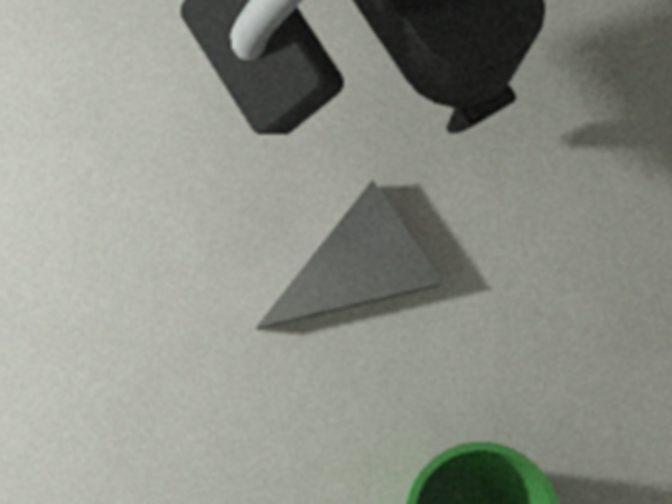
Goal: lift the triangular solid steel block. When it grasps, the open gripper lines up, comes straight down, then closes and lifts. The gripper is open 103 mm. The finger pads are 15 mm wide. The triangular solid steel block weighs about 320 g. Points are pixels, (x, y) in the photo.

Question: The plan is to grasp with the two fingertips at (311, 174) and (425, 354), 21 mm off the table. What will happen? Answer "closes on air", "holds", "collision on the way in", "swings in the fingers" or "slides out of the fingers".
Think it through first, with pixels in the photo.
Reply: Way in: clear.
Between the pads: nothing. They close 5 mm short of it.
Answer: closes on air
